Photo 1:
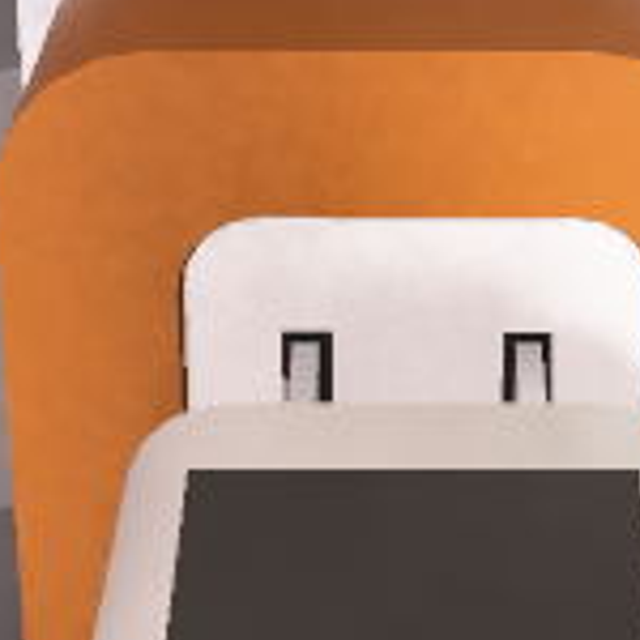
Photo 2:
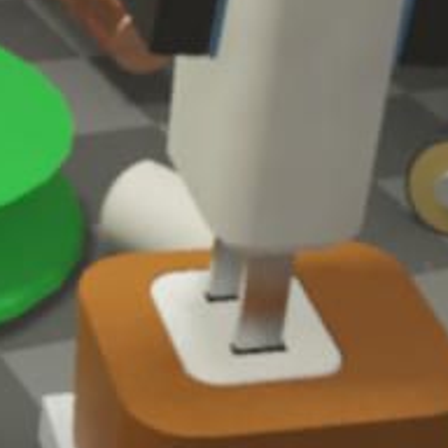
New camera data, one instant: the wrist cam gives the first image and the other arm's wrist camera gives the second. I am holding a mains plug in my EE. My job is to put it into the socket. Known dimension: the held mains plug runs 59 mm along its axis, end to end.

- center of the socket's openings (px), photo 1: [417, 391]
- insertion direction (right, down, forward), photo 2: [-0.05, 0.77, 0.64]
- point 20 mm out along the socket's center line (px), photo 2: [262, 190]
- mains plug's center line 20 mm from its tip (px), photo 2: [261, 188]
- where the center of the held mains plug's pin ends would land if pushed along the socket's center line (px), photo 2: [243, 321]
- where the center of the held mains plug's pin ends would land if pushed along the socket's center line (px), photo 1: [417, 387]
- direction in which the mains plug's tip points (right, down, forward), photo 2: [-0.06, 0.77, 0.64]
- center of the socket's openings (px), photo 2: [244, 320]
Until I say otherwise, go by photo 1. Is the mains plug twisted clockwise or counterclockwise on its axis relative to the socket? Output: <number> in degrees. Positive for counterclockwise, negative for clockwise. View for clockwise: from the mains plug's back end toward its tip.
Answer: 0
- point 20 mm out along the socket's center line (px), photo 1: [414, 570]
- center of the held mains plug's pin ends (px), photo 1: [417, 388]
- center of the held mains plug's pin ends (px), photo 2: [243, 319]
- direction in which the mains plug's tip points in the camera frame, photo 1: [0.01, -0.44, 0.90]
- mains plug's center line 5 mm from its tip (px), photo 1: [416, 429]
